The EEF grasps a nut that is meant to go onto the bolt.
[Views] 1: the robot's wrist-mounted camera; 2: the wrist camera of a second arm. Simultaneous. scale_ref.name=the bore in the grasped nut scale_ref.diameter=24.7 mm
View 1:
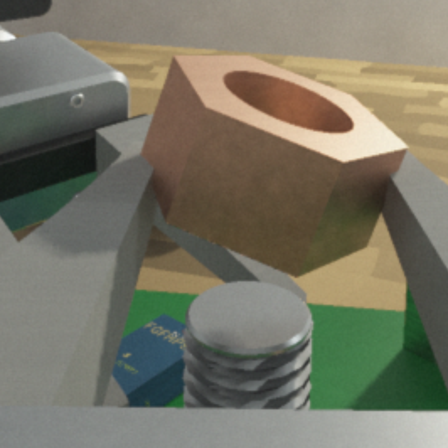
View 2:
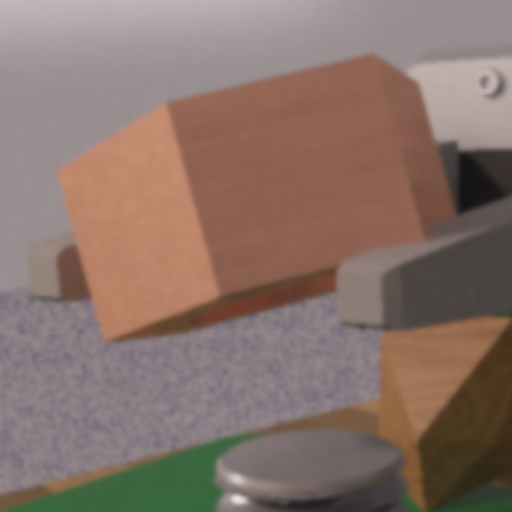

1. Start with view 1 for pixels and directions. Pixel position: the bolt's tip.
(248, 312)

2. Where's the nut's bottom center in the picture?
(250, 201)

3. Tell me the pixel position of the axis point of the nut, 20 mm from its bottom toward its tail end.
(287, 102)

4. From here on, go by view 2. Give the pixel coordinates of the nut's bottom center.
(289, 295)

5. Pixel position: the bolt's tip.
(309, 454)

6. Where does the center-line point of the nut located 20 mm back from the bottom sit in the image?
(243, 129)

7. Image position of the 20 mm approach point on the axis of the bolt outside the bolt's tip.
(300, 293)

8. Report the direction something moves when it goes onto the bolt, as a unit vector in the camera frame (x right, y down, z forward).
[0.06, 0.96, 0.27]

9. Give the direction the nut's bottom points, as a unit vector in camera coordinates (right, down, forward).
[0.27, 0.96, 0.02]

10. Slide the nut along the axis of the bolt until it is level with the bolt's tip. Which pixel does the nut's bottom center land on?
(298, 459)

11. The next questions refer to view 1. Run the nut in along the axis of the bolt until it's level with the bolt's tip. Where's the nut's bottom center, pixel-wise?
(248, 305)

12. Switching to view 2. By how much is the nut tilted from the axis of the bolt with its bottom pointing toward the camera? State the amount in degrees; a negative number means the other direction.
14

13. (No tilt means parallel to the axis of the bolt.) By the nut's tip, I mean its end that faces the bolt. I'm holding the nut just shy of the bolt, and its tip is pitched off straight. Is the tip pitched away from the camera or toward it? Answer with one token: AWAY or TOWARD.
TOWARD

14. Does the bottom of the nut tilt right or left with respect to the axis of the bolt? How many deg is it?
Right, 12°

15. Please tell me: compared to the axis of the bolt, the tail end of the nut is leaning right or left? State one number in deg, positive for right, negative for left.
-12

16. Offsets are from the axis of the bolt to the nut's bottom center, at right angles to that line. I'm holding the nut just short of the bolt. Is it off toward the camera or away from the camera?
It's off toward the camera.

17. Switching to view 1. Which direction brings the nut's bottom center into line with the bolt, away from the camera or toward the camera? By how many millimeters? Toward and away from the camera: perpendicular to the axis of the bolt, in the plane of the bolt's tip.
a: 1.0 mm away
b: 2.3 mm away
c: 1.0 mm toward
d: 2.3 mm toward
d

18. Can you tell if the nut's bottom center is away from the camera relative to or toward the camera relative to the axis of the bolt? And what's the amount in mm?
Away, 2.3 mm
